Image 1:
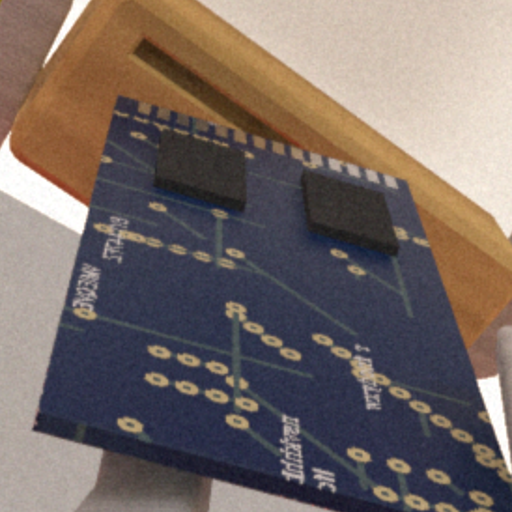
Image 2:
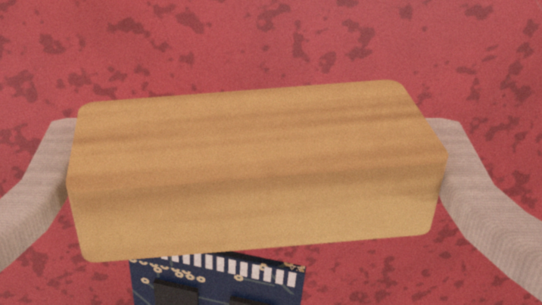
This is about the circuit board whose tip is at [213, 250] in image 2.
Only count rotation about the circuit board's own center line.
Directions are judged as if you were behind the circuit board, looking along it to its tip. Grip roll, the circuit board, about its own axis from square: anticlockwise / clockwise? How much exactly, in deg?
clockwise, 19.8°

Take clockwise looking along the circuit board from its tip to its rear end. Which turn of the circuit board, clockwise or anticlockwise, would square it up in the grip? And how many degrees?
clockwise, 19.8°

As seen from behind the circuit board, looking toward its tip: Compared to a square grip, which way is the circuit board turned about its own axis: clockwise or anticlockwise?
clockwise

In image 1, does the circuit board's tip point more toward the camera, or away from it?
away

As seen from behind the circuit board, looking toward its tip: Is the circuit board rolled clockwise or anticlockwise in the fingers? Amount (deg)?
clockwise, 19.8°
